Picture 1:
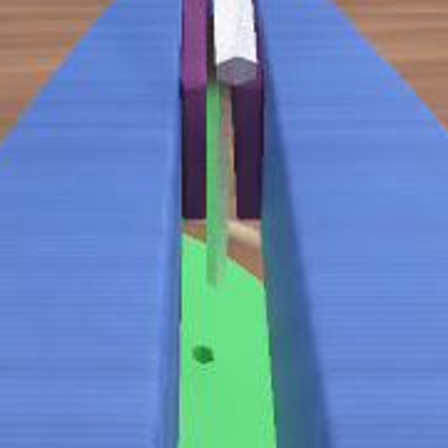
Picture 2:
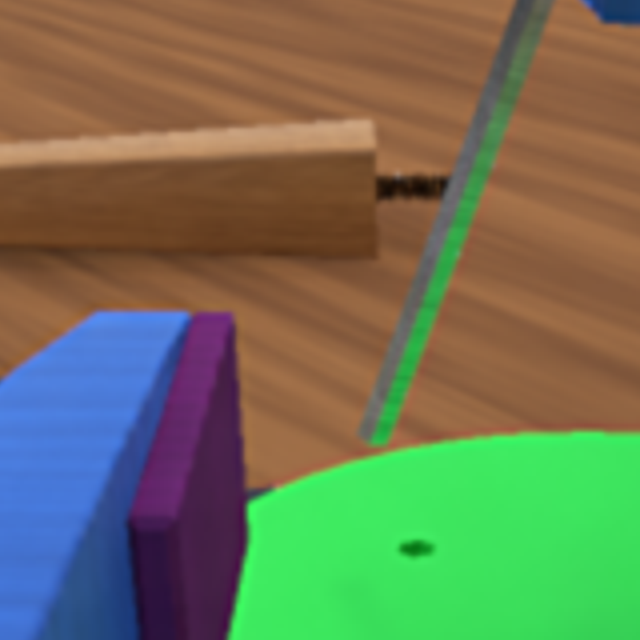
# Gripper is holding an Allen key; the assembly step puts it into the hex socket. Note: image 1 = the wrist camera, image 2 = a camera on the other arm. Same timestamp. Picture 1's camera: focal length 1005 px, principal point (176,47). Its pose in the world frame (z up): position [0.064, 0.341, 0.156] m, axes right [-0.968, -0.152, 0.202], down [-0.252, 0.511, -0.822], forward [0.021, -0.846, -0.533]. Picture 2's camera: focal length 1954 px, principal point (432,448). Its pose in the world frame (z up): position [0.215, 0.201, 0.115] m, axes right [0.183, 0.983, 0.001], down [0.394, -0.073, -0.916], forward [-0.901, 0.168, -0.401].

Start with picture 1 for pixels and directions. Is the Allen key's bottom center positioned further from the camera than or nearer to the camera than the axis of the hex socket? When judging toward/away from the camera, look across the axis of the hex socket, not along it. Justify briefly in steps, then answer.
Picture 1: bottom at (216,279), hex socket at (202,354)
Picture 2: bottom at (372,438), hex socket at (416,548)
Let g be the gap along the axis, d the offset away from picture 1's camera, and s the offset to the right in picture 1
s ≈ -1.6 mm
In picture 1 it looks 11.2 mm out along the axis: 0.67 g + 0.74 d + 0.01 s = 11.2
In picture 2 it looks 10.1 mm out along the axis: 0.89 g - 0.03 d + 0.45 s = 10.1
Solving: g = 12.3 mm, d = 4.0 mm
Final answer: Further
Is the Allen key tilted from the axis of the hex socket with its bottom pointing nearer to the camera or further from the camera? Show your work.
If it were straight, the Allen key would be seen about 46° from end-on
It's seen about 29° from end-on
Its tail end leans 46 - 29 = 17° nearer to the camera, so its bottom points further from the camera
Final answer: Further
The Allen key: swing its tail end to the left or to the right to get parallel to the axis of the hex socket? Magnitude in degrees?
Right, 8°
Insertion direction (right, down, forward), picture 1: [-0.20, 0.82, 0.53]
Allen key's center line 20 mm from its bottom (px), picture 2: (442,249)
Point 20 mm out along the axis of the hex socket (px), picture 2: (416,351)
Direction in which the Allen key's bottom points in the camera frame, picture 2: [-0.32, 0.81, 0.49]
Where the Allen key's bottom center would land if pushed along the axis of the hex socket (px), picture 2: (374,557)
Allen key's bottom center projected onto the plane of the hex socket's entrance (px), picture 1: (199,332)
